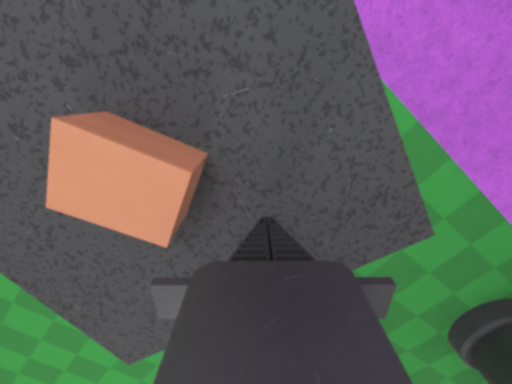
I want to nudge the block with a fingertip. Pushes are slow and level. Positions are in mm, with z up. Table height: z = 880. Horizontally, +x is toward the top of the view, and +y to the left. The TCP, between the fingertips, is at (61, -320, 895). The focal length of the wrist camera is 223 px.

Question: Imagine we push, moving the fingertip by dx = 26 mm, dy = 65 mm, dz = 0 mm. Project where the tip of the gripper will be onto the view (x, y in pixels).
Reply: (178, 193)

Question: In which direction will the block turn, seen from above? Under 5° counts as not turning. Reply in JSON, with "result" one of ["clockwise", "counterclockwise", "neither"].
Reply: {"result": "neither"}

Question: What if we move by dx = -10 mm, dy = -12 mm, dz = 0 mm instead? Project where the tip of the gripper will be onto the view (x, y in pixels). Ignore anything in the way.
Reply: (281, 234)
